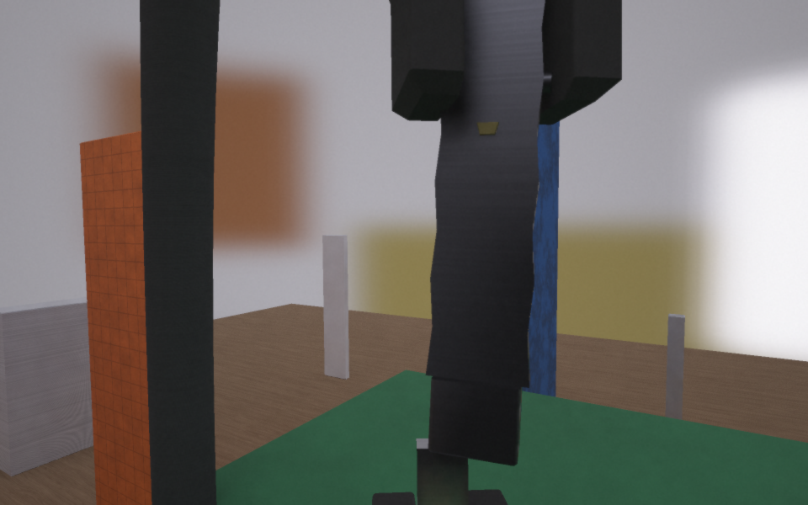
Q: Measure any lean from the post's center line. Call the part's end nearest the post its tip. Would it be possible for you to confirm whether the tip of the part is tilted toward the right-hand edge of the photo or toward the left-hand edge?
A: It is tilted toward the left-hand edge.

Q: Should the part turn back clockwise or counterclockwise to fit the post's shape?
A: counterclockwise

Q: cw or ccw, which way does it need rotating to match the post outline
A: ccw

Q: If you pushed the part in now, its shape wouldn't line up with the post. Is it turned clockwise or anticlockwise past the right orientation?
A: It's turned clockwise past it.

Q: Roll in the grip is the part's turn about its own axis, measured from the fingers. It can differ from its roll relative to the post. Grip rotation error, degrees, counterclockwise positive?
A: -25°

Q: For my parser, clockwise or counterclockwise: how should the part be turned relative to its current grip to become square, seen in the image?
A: counterclockwise

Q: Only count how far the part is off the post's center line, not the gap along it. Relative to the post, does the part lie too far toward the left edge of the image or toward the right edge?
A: It lies too far toward the right edge.

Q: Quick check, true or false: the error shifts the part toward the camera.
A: True

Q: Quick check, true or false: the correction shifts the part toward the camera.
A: False
